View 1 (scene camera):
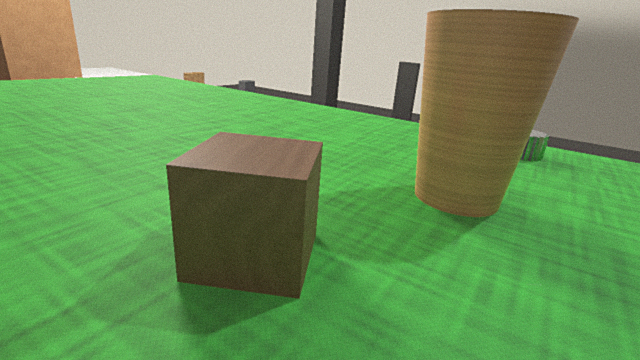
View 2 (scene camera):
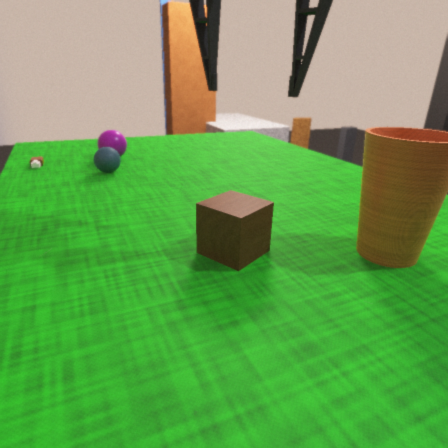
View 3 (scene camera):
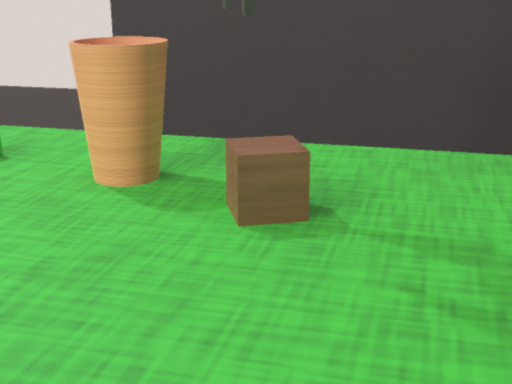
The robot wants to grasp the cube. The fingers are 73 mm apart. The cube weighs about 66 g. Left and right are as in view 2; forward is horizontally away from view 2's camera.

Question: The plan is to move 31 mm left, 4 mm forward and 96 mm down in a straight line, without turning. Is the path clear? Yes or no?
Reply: No
